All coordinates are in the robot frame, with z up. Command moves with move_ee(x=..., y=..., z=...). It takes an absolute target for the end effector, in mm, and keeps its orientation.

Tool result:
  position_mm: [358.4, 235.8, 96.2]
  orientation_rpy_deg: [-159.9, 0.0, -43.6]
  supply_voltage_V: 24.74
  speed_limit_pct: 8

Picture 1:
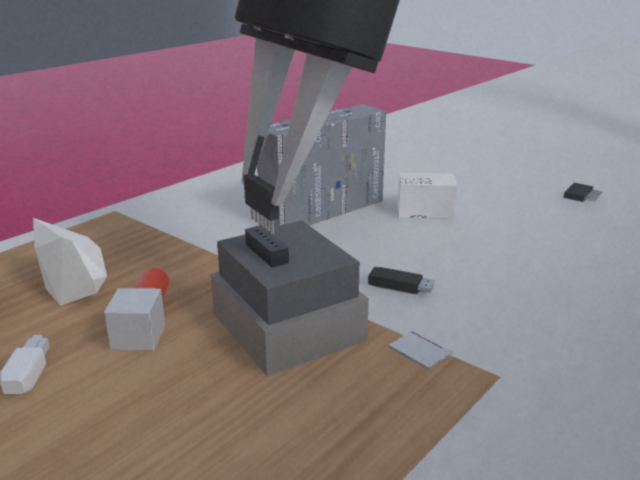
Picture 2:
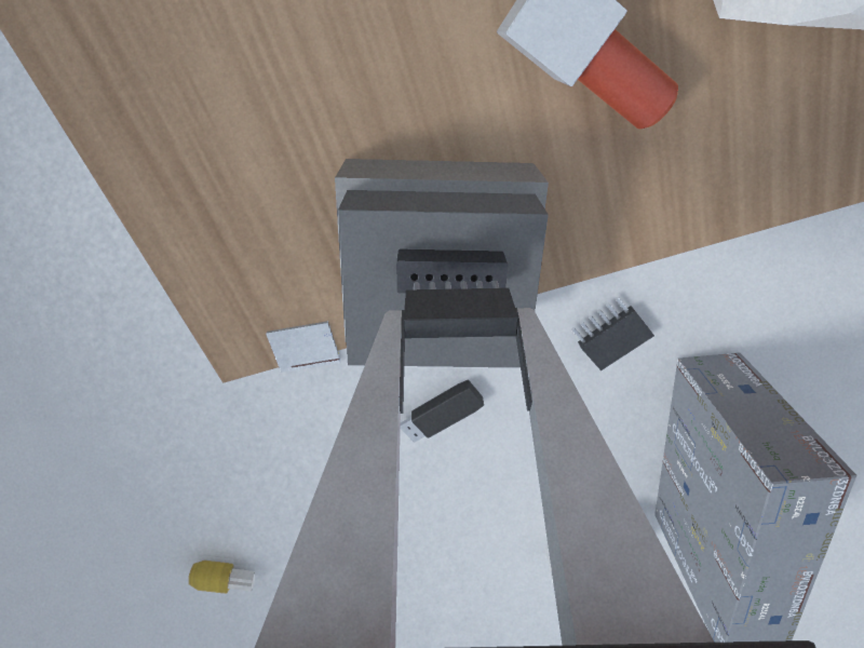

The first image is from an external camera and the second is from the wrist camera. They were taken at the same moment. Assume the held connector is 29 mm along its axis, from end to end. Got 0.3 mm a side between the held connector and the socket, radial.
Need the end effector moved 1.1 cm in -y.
move_ee(x=358.4, y=224.8, z=96.2)
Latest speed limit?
8%
